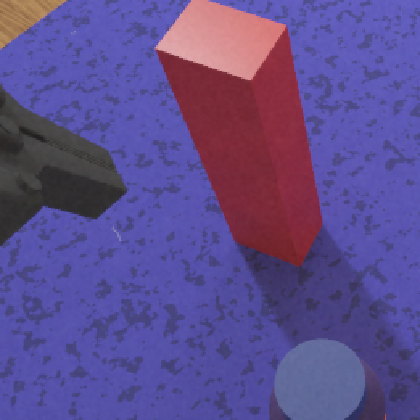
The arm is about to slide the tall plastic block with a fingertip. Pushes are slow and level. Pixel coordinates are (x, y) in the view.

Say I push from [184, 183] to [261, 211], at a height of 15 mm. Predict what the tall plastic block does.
It slides along with almost no turn.
